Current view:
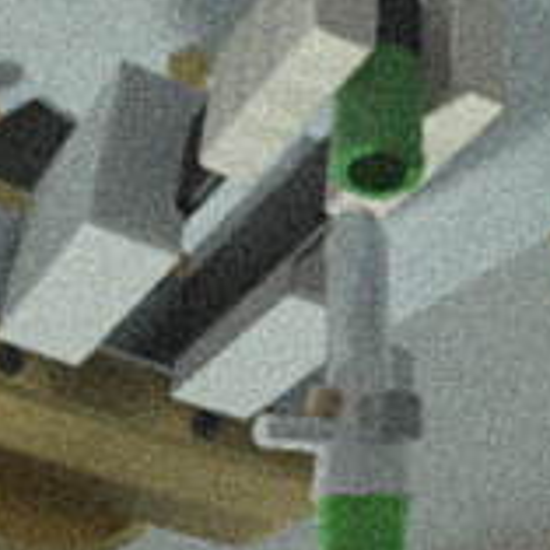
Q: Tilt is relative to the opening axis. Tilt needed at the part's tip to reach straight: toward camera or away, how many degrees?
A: Away, 16°
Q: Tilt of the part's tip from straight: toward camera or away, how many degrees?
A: Toward, 16°
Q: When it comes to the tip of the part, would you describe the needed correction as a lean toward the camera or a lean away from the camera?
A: Away
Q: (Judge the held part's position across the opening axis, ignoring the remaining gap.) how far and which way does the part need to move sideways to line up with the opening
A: 2.2 mm right
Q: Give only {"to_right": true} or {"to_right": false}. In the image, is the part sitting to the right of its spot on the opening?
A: {"to_right": false}
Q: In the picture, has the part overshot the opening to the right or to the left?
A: It has overshot to the left.
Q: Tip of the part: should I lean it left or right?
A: Right.
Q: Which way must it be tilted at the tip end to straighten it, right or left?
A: right
